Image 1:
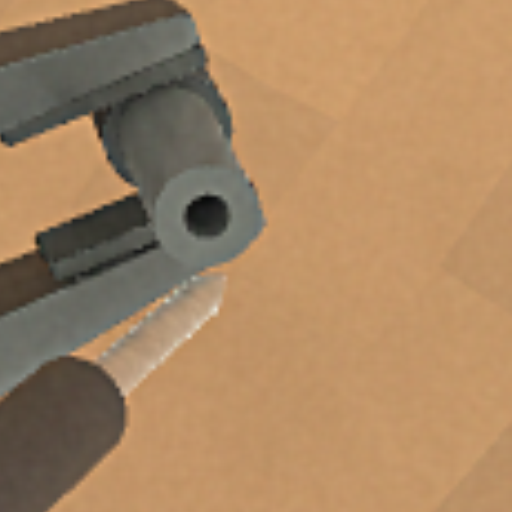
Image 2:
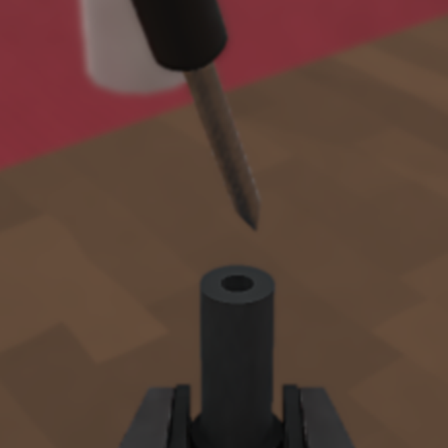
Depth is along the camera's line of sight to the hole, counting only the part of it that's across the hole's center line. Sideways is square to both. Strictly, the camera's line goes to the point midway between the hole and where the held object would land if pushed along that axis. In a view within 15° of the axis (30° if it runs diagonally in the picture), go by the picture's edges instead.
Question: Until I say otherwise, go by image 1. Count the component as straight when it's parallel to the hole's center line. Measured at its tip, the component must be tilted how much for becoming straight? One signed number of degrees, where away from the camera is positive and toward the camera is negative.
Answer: -16°
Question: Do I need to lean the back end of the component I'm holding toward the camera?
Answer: No.
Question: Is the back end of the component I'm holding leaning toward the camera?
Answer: Yes.
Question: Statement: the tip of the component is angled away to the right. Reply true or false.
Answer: true
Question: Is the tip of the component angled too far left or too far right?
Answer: Too far right
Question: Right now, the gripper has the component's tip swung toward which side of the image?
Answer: Right
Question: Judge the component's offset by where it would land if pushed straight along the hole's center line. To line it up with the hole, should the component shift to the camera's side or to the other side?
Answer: the camera's side
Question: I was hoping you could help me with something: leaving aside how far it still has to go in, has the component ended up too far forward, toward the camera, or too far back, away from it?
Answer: back
